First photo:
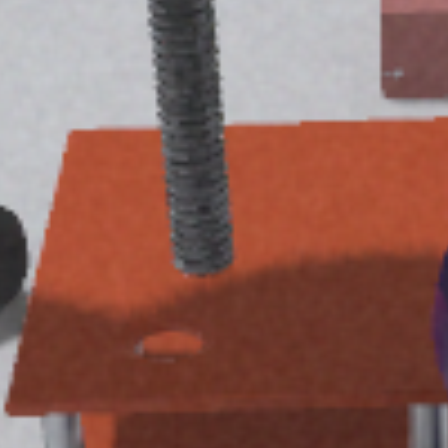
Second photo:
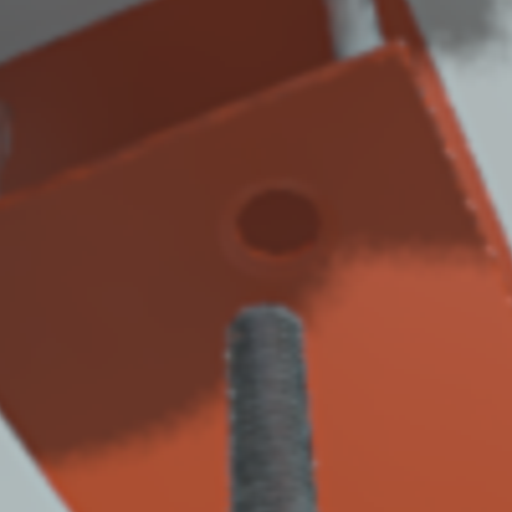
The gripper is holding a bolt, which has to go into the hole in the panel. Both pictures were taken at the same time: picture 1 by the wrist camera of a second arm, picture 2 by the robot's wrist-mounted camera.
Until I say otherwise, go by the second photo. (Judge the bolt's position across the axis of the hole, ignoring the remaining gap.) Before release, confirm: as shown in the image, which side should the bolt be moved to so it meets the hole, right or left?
Right
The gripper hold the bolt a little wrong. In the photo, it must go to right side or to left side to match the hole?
Right side
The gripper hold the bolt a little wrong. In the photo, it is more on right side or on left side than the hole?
Left side
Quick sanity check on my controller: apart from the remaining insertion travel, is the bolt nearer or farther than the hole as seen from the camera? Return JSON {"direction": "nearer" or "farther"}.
{"direction": "farther"}
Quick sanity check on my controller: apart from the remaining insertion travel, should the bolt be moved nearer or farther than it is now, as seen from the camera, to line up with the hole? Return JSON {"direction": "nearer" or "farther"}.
{"direction": "nearer"}
